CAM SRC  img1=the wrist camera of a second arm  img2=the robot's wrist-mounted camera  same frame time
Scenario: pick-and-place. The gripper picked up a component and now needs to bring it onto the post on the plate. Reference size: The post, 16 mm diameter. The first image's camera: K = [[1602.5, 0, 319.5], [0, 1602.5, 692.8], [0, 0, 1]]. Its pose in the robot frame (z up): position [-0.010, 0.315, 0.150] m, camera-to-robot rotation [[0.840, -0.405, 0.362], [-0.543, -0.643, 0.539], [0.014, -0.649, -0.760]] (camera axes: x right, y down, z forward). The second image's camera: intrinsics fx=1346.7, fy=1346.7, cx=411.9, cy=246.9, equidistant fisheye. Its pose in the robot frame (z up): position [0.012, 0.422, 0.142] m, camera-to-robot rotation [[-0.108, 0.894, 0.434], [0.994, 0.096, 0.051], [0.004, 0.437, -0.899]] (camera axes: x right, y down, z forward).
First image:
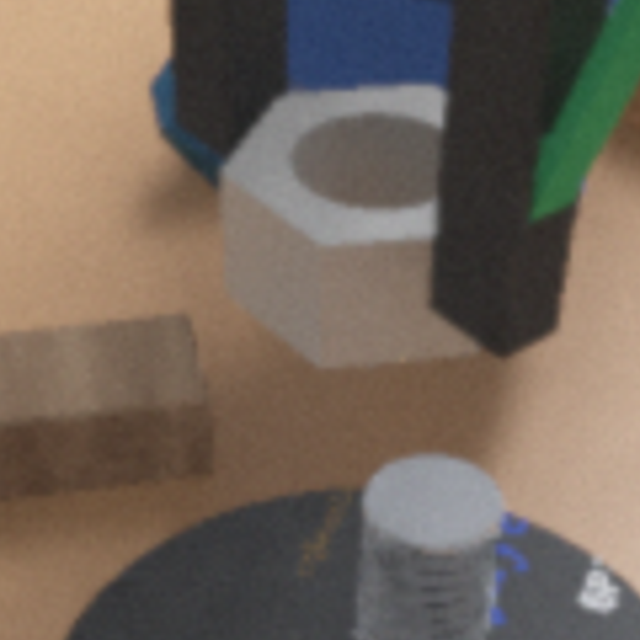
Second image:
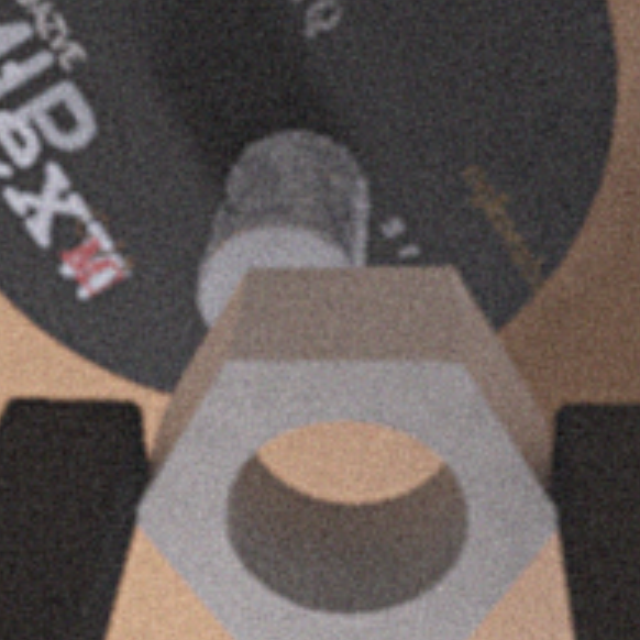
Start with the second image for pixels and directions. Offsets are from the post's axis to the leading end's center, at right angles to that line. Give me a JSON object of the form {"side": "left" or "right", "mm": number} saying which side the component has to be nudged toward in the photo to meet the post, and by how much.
{"side": "left", "mm": 7.4}
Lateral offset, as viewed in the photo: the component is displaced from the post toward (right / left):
Right
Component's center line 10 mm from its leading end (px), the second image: (348, 492)
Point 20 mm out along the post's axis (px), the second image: (258, 414)
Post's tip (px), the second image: (278, 298)
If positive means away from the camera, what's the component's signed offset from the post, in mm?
-4.3 mm
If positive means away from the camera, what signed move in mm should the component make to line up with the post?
+4.3 mm
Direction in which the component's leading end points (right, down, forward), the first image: [-0.01, 0.65, 0.76]
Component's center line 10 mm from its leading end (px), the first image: (377, 194)
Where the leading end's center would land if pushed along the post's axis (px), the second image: (361, 268)
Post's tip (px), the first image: (434, 499)
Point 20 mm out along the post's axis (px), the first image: (447, 351)
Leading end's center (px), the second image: (352, 415)
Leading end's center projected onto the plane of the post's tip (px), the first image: (365, 473)
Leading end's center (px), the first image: (374, 283)
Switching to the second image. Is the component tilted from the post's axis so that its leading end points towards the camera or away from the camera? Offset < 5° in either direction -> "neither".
neither
